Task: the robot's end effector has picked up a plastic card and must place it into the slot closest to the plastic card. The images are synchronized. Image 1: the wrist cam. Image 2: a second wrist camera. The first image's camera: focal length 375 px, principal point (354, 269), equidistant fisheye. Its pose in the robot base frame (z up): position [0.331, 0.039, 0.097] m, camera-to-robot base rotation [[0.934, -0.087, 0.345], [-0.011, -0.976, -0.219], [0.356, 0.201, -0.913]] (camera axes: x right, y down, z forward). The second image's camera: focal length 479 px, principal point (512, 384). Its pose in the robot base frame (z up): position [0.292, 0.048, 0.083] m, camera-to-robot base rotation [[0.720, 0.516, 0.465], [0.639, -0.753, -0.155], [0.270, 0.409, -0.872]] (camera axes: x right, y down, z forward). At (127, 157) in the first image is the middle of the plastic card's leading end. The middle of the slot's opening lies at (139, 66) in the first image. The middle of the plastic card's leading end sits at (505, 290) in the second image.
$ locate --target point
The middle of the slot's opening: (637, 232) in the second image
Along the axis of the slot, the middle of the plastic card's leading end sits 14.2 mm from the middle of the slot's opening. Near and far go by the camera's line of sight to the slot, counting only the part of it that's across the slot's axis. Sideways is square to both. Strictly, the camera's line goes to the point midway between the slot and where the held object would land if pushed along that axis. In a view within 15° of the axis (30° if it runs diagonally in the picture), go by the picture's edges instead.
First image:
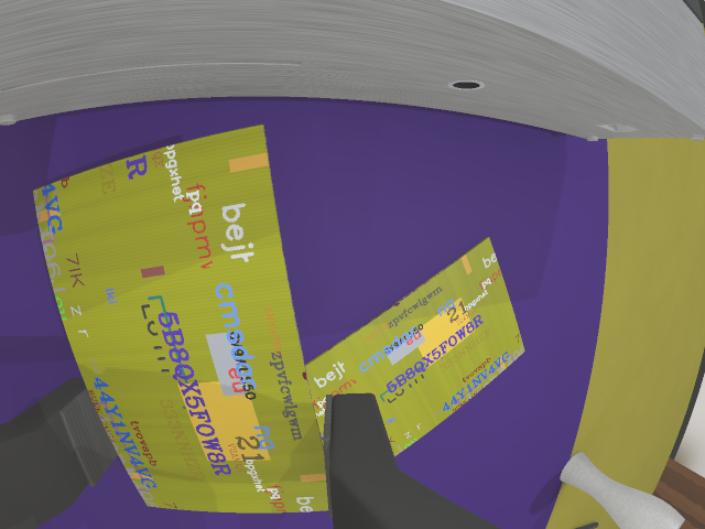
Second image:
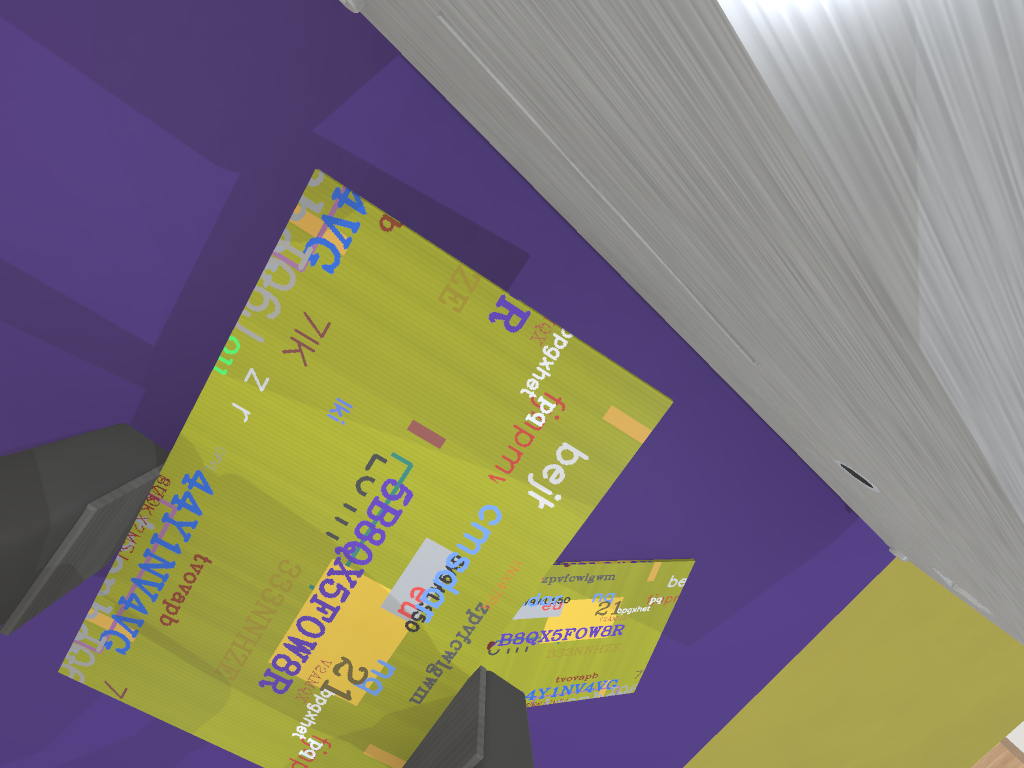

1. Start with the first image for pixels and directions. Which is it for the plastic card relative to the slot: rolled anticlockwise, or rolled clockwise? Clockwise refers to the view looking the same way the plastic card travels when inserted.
Anticlockwise
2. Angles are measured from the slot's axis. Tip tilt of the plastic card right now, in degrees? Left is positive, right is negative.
+6.5°
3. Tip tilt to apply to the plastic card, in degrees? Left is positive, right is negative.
-6.5°
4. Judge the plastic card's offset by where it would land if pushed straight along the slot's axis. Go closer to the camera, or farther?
Closer.
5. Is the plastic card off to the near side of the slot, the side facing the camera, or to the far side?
far
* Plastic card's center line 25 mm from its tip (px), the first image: (151, 287)
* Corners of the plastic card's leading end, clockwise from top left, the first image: (36, 188), (255, 125), (256, 126), (39, 188)
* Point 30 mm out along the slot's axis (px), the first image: (141, 247)
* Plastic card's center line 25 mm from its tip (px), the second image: (408, 445)
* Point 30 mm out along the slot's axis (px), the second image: (466, 434)
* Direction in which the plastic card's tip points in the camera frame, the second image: [0.54, -0.82, -0.19]
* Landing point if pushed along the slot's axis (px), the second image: (578, 201)
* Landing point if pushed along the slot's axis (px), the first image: (129, 84)
